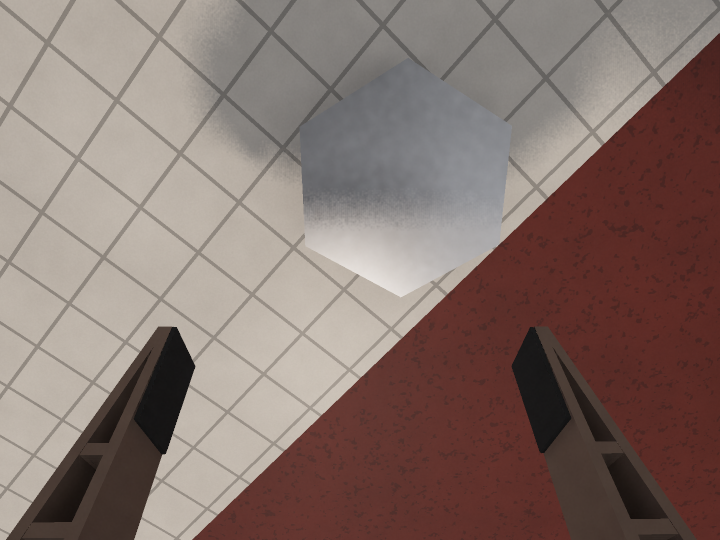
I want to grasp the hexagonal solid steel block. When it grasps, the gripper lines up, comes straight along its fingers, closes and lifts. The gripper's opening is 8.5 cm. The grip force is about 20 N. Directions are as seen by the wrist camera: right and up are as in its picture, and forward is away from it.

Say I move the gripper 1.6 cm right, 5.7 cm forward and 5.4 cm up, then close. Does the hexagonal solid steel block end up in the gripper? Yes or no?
Yes

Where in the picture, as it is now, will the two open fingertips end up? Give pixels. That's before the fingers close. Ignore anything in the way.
[289, 181] and [503, 183]

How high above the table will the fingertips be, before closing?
0.9 cm
